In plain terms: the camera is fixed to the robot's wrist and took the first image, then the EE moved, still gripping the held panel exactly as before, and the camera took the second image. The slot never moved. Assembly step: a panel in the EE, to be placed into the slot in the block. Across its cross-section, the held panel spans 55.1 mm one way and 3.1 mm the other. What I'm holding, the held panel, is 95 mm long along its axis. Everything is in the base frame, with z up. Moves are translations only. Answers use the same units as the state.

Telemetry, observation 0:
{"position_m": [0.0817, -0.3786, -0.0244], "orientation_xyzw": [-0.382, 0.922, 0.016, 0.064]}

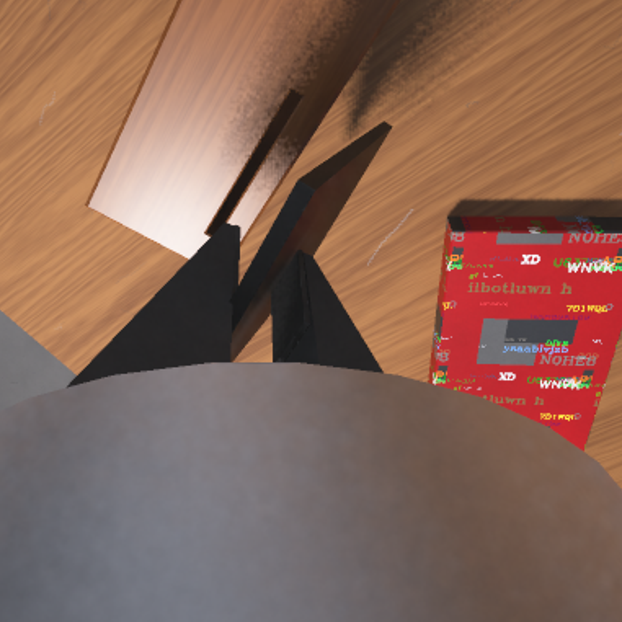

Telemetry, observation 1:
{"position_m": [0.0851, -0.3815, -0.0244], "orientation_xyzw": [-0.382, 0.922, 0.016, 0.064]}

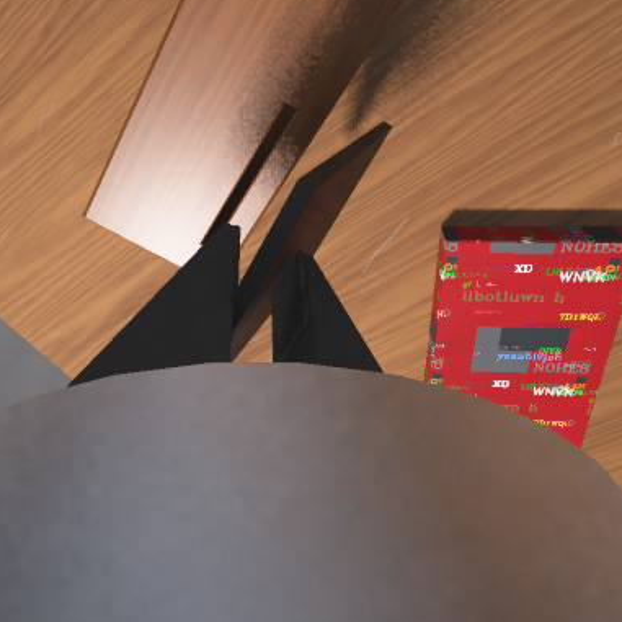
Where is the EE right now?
[0.0851, -0.3815, -0.0244]

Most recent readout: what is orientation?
[-0.382, 0.922, 0.016, 0.064]

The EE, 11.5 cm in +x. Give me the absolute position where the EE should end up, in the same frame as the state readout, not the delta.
[0.2001, -0.3815, -0.0244]

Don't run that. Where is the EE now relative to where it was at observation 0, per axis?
[0.0034, -0.0029, 0.0000]
